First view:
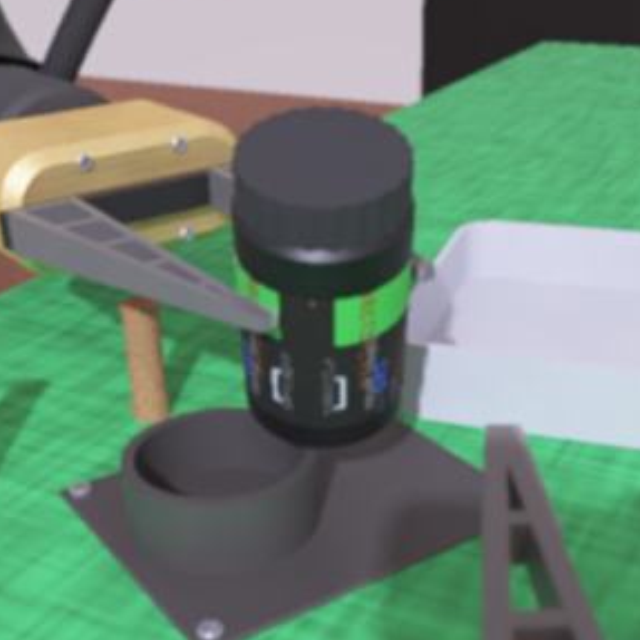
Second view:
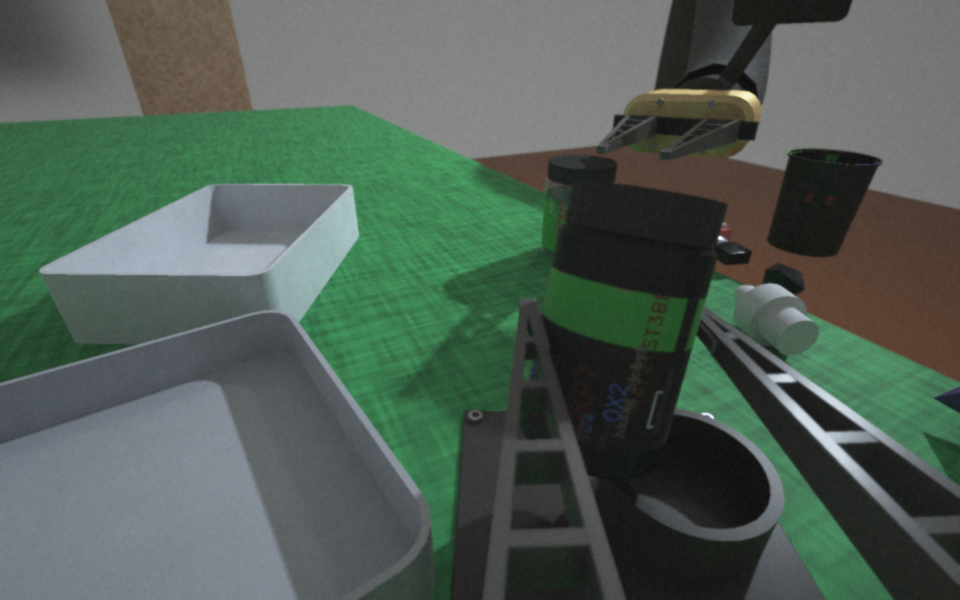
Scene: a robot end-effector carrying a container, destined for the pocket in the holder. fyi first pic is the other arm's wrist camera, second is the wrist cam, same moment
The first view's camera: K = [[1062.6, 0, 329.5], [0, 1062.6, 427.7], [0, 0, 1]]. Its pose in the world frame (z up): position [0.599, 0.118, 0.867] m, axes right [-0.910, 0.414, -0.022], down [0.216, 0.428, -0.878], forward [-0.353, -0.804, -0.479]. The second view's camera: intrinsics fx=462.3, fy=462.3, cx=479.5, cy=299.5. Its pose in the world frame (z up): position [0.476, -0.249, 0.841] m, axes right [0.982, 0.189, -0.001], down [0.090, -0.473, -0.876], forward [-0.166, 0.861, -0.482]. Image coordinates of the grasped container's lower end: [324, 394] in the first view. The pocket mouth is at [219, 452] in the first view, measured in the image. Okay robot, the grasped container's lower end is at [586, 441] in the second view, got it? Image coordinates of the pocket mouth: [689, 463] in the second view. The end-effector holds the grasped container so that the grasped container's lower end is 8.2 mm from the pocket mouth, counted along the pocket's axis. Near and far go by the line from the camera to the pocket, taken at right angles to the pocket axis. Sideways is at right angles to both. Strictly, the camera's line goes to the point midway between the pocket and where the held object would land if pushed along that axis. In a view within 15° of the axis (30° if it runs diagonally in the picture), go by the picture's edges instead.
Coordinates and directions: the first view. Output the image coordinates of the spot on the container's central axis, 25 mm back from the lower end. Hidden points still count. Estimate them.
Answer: [323, 330]

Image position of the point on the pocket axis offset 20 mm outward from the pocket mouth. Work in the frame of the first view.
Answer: [214, 388]

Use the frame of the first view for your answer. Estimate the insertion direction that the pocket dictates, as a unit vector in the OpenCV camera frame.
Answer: [0.02, 0.88, 0.48]

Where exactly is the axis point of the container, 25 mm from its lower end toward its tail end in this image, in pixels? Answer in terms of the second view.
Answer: [603, 370]

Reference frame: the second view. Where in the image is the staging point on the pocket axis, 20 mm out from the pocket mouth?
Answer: [703, 418]

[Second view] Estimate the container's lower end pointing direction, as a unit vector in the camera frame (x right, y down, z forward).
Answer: [-0.17, 0.96, 0.22]

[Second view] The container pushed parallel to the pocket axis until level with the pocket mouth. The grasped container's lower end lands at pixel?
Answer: [584, 458]

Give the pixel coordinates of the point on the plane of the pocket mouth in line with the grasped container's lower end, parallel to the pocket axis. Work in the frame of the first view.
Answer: [324, 419]

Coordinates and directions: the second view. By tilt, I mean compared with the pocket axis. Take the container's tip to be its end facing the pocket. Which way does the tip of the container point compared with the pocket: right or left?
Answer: Left

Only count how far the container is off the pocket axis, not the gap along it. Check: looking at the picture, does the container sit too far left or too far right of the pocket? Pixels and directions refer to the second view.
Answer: Too far left

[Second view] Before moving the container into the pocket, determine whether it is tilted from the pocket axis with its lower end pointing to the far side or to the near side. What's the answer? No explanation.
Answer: near side

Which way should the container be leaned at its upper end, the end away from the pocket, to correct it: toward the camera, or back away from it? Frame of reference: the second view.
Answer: Toward the camera
